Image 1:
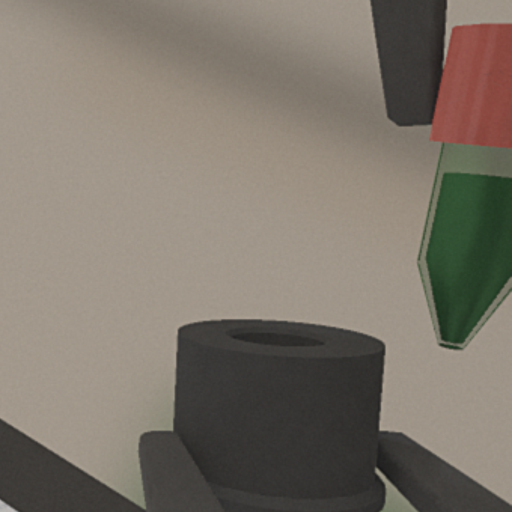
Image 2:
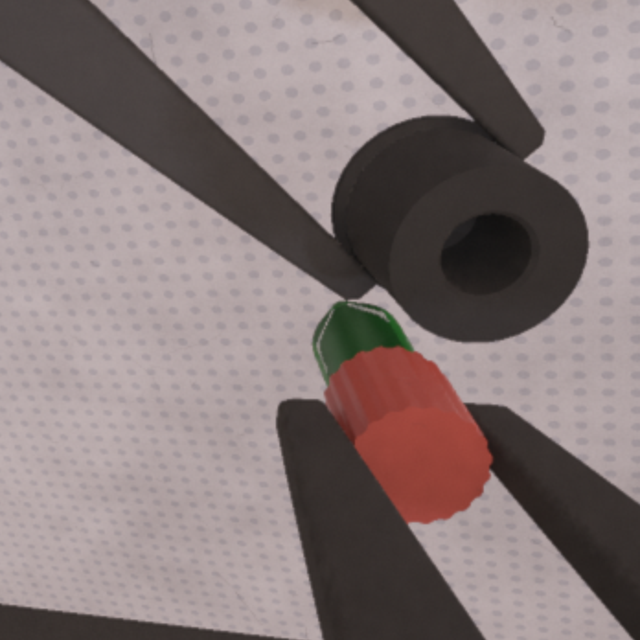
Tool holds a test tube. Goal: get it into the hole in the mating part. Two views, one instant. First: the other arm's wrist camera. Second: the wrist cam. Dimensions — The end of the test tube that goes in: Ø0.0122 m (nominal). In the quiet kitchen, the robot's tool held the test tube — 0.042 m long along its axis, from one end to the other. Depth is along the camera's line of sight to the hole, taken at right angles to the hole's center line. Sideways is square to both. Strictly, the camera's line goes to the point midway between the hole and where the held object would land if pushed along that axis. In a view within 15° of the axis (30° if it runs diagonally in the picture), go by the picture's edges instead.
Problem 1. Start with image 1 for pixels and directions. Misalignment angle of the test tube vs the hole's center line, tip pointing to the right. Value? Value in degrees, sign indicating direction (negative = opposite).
-6
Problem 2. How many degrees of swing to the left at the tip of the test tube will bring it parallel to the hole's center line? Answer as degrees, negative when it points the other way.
-6
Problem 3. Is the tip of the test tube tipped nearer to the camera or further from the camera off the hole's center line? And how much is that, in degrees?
further, 3°
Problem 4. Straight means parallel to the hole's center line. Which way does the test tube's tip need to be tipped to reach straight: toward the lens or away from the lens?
Toward the lens, by 3°.
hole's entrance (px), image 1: [277, 336]
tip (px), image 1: [450, 346]
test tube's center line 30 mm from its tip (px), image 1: [500, 126]
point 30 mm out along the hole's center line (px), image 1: [289, 131]
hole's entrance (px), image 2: [488, 256]
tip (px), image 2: [341, 309]
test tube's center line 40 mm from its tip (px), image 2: [413, 455]
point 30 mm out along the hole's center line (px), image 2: [602, 352]
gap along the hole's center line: 0.3 mm
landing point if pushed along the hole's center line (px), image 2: [340, 309]
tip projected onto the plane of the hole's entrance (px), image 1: [450, 349]
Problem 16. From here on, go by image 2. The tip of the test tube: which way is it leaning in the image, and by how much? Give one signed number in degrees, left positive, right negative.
-4°
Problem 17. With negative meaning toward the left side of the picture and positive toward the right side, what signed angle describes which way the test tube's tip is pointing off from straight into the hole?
+4°
